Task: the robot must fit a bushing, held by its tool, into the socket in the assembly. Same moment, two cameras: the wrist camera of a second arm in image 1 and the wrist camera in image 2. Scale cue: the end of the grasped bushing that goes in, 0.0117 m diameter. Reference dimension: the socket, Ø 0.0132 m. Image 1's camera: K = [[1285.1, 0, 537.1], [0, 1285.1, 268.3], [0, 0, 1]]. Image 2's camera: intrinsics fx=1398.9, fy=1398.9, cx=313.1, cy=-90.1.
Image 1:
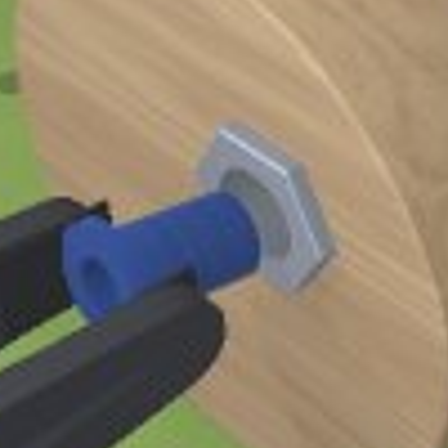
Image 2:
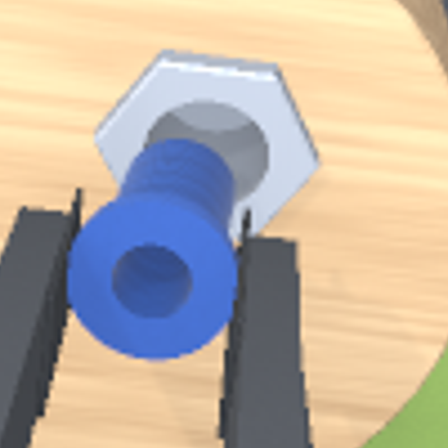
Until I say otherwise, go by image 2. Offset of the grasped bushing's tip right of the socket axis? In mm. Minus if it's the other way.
-2.2
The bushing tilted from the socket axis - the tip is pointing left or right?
Right
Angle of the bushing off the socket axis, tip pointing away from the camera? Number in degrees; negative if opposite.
+8
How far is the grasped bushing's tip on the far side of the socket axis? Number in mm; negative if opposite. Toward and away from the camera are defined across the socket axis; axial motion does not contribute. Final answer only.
+3.3
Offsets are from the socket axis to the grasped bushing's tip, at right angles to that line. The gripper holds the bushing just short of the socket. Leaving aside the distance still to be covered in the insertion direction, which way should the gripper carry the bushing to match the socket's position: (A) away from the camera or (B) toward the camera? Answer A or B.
B
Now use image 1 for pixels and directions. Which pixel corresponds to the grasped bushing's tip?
(231, 233)
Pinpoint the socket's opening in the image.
(254, 215)
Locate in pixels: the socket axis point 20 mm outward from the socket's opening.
(122, 293)
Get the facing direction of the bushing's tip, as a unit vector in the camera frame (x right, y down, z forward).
[0.66, -0.34, 0.67]
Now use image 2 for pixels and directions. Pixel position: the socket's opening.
(206, 156)
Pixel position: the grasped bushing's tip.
(179, 191)
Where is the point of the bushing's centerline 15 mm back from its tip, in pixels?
(158, 261)
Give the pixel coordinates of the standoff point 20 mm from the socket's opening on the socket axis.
(190, 275)
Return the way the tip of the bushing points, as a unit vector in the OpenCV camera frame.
[0.04, -0.24, 0.97]
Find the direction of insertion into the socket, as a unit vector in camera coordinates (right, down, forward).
[0.00, -0.38, 0.93]
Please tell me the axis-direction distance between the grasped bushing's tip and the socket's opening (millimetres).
2.0 mm
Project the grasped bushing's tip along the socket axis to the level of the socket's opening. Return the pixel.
(181, 180)
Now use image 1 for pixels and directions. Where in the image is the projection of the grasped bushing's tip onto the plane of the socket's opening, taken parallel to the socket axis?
(244, 226)
